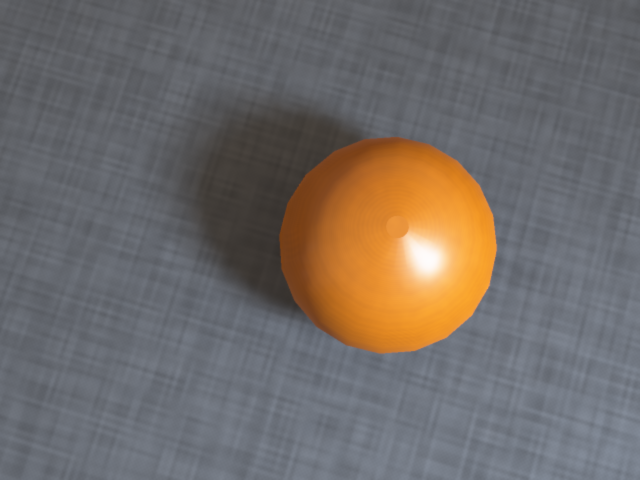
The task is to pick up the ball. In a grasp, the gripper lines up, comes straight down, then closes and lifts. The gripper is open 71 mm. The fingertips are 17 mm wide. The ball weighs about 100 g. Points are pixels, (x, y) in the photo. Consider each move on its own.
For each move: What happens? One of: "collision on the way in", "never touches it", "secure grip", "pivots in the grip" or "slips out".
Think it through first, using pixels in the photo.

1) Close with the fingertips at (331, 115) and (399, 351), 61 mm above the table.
Way in: clear.
The fingers overlap it by 7 mm from their tips.
They meet a corner or a slope.
That's too steep for friction to hold.
Answer: slips out

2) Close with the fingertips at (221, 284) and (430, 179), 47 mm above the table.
Way in: a finger hits the ball at (450, 191).
Answer: collision on the way in
